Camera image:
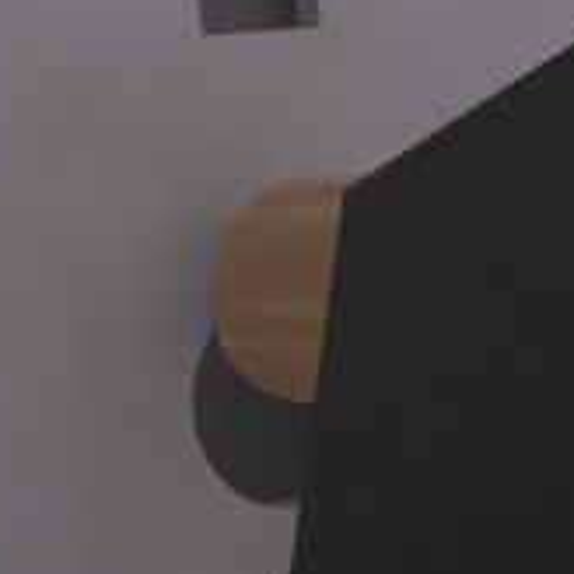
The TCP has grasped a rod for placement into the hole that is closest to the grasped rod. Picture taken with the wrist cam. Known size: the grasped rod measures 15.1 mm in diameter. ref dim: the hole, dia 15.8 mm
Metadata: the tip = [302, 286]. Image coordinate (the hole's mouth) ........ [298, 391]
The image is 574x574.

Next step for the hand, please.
Move the rod 7.1 mm toward the bottom of the picture and 2.7 mm further from the camera. Then slide it straight in.
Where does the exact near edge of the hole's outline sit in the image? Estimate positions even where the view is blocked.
[193, 385]
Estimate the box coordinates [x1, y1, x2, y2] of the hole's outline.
[192, 277, 396, 507]
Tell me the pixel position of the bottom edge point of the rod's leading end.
[291, 376]
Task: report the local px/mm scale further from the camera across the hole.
12.8
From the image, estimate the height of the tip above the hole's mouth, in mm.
3.7 mm
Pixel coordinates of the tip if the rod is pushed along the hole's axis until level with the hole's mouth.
[276, 285]
